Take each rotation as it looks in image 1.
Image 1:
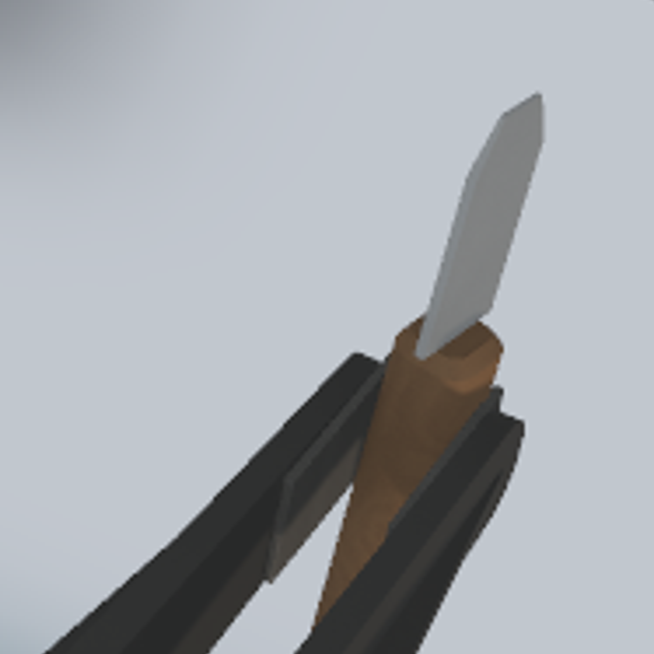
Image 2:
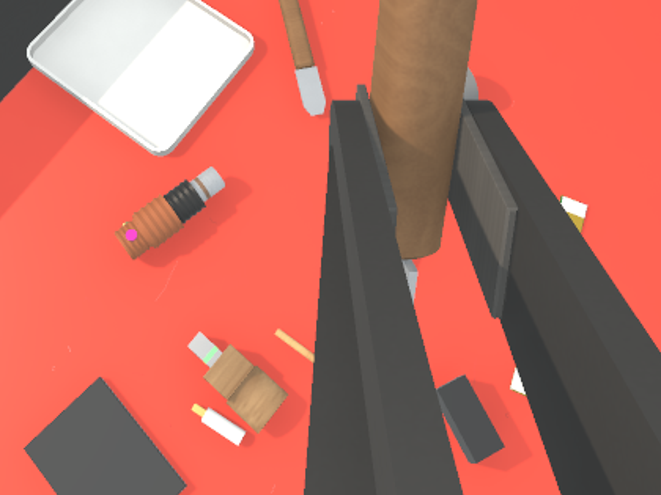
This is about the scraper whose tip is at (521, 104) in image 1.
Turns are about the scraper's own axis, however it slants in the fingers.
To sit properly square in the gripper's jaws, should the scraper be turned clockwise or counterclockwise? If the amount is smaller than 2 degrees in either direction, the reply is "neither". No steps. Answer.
Counterclockwise
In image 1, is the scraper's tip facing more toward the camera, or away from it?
Toward
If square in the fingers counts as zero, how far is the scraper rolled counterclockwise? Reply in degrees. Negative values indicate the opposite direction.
-10.6
